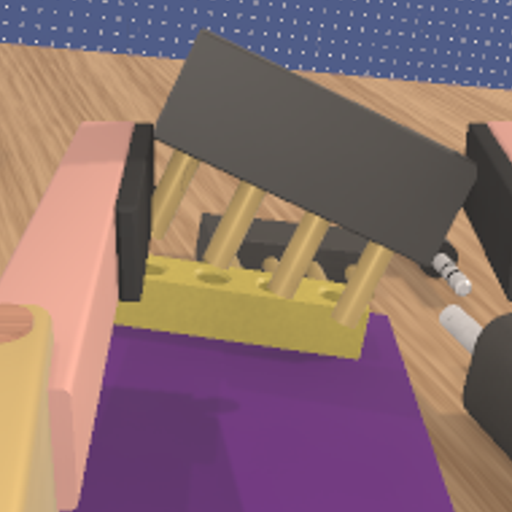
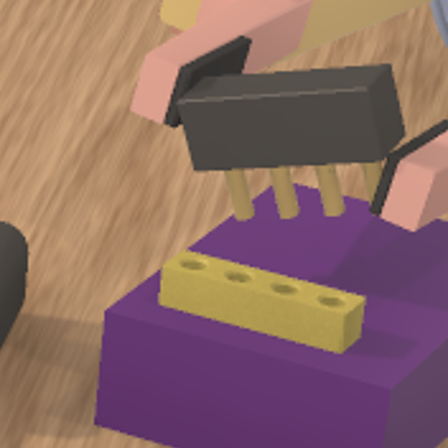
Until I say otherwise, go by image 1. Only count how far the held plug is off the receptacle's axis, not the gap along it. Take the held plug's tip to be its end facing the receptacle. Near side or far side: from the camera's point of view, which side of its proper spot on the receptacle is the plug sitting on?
Near side
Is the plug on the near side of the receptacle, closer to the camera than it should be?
Yes
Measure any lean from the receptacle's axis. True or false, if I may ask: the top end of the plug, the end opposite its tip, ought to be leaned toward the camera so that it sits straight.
True
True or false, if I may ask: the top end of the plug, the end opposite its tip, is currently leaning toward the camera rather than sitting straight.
False
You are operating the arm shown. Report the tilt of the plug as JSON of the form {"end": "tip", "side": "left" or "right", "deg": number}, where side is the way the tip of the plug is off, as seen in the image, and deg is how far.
{"end": "tip", "side": "left", "deg": 16}
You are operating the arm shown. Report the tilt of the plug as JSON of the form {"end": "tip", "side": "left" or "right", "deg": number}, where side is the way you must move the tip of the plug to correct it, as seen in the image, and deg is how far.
{"end": "tip", "side": "right", "deg": 16}
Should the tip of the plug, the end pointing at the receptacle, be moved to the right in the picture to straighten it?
Yes
